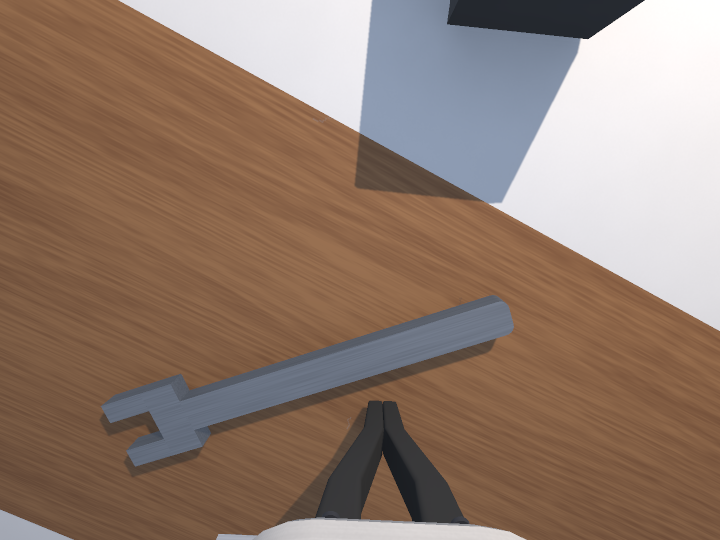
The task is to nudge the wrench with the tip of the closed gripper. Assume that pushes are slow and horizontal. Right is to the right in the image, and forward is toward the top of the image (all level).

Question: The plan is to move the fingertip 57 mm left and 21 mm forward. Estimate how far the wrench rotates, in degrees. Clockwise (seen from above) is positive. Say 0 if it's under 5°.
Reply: 0

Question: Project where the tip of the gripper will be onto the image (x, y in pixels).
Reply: [260, 373]

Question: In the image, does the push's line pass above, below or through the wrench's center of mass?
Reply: Through it
